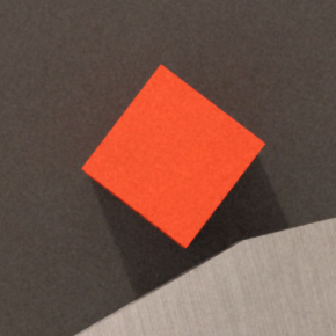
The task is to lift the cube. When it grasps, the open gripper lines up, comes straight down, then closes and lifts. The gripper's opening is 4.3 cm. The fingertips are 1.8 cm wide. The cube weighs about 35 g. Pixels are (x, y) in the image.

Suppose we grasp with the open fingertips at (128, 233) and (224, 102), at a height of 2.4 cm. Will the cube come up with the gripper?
Yes
